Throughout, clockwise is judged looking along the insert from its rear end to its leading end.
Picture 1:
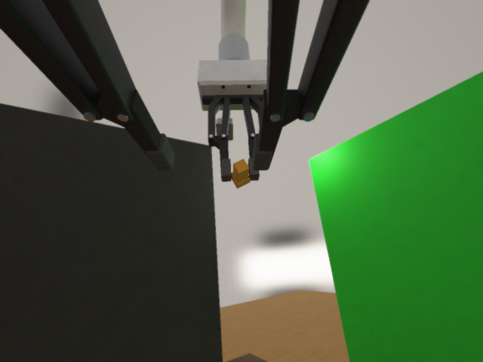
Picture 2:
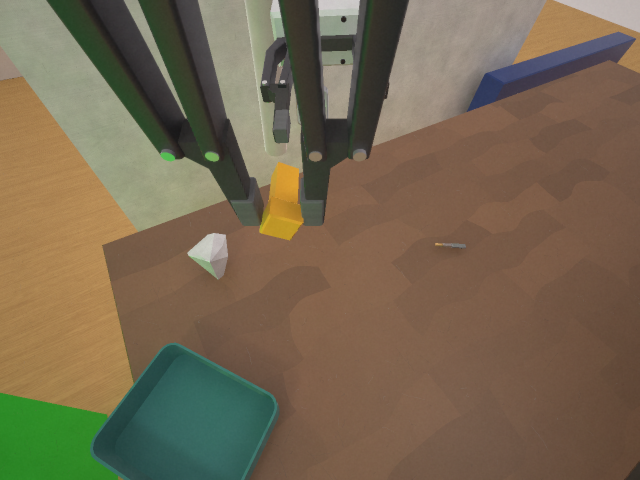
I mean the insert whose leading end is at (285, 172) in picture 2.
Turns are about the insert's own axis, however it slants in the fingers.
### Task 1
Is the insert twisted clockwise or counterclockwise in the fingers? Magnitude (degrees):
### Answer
25 deg clockwise
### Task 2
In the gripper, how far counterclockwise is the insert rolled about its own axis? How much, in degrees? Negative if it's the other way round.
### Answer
-25
